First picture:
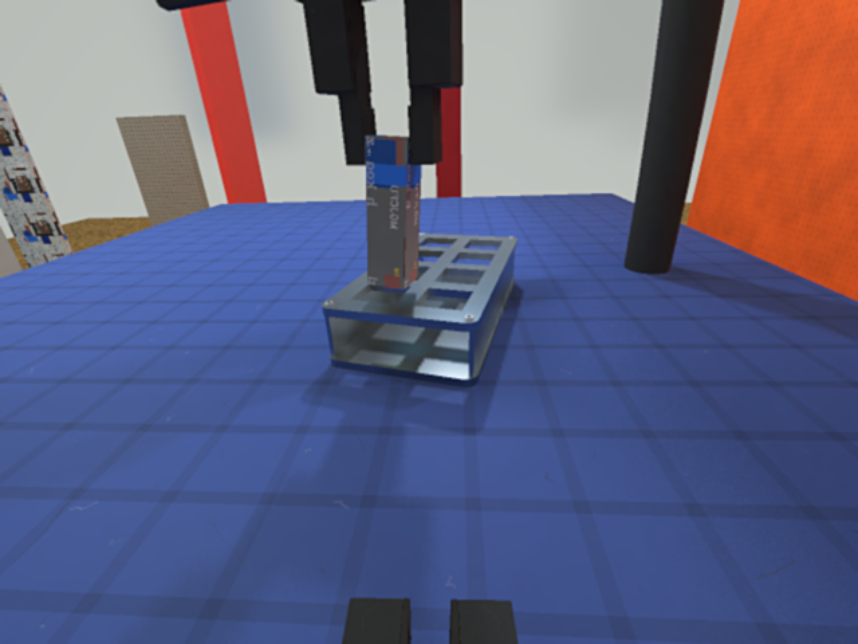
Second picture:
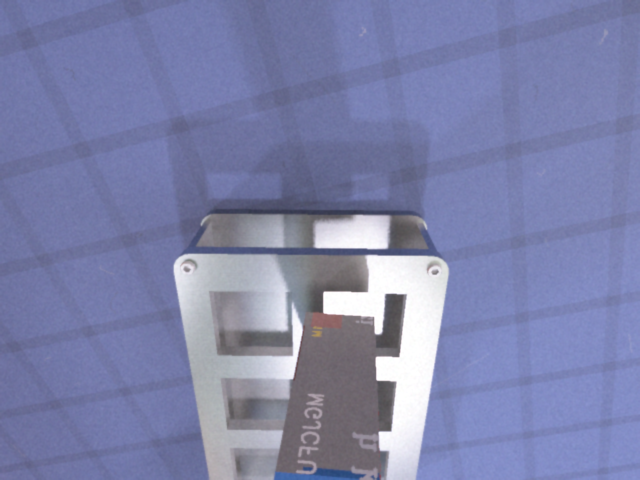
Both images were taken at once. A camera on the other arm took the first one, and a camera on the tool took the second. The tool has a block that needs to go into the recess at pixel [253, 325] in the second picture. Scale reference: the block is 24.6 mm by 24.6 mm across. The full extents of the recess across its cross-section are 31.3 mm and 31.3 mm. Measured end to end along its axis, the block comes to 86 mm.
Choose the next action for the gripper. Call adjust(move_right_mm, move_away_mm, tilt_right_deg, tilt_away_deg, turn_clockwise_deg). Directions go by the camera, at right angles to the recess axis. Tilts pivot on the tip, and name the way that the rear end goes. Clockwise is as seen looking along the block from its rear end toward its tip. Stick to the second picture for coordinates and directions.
adjust(-33.4, 4.7, 4, -3, 0)
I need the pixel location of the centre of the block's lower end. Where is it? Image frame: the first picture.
x=393, y=281
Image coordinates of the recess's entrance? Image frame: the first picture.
x=444, y=298
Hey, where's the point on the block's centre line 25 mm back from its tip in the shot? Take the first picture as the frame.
x=393, y=243
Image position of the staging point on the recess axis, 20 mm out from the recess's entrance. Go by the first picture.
x=443, y=268
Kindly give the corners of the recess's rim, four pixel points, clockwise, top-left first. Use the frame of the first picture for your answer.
x=428, y=287, x=473, y=291, x=462, y=310, x=412, y=305
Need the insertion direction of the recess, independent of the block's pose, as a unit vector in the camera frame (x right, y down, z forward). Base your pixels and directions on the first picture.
[0.04, 0.90, 0.44]
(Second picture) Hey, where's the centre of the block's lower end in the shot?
x=339, y=339
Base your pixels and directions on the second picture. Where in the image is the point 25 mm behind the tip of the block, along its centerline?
x=335, y=392
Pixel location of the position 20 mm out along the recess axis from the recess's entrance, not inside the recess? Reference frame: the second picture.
x=244, y=360
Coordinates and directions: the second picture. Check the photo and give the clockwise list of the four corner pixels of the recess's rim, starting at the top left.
x=208, y=291, x=291, y=292, x=293, y=356, x=217, y=355
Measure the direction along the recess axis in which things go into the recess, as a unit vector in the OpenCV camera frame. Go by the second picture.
[0.01, -0.44, 0.90]
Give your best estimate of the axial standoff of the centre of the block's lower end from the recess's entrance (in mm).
9.3
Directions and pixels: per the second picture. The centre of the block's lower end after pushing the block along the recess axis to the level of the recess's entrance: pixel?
x=338, y=323
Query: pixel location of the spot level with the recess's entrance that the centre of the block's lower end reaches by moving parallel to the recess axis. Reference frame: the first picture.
x=394, y=294
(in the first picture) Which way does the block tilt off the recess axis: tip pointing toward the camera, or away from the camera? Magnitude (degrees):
0 degrees
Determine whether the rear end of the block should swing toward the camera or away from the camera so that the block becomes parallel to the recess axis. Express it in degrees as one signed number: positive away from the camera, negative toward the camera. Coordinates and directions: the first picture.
0
